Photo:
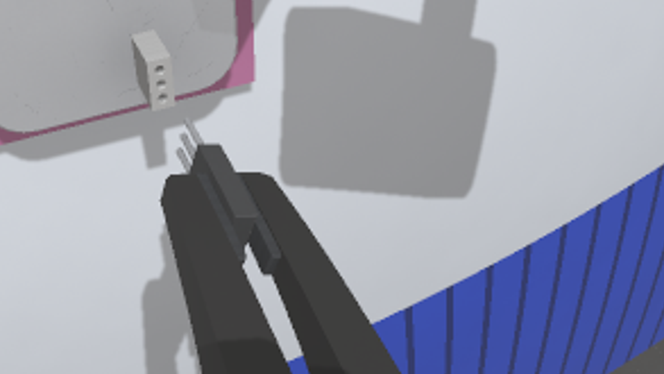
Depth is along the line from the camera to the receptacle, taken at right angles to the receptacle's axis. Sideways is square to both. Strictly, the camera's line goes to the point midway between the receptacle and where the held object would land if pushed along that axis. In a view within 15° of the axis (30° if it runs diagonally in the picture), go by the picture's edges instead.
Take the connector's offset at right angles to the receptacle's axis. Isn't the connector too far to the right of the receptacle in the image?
No

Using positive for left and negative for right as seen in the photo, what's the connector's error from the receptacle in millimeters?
+1.0 mm

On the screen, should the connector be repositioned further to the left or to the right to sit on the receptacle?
It should be repositioned further to the right.

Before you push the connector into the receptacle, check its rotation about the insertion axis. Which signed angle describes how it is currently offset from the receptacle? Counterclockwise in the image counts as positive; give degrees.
-16°
